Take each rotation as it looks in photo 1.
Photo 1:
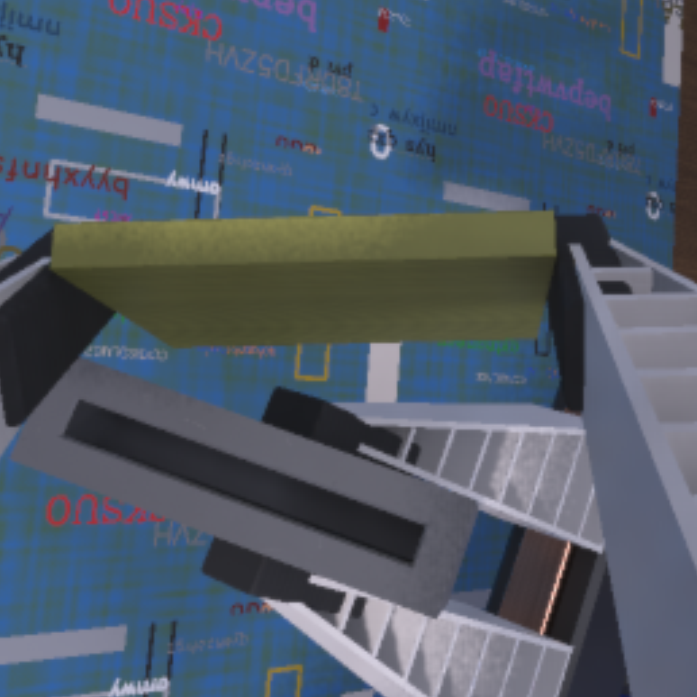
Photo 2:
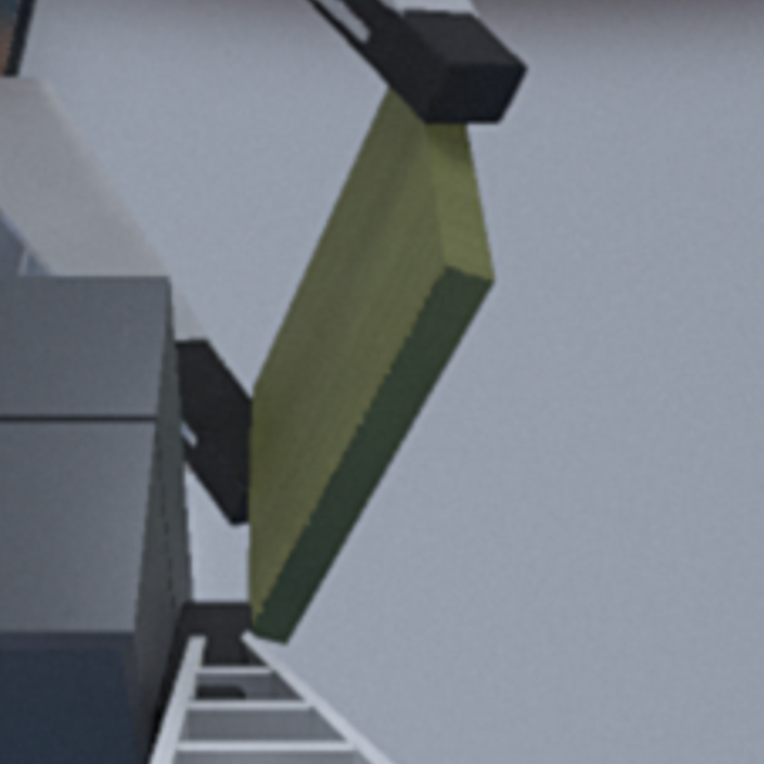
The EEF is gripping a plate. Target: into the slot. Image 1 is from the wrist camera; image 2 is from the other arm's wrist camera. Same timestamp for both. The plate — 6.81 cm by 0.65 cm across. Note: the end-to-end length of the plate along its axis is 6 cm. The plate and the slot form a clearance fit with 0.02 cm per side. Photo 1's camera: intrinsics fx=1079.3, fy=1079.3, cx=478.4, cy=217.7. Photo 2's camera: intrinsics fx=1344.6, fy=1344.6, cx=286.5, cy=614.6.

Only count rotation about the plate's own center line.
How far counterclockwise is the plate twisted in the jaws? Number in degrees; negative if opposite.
0
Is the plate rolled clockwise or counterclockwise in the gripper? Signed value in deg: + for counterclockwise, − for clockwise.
0
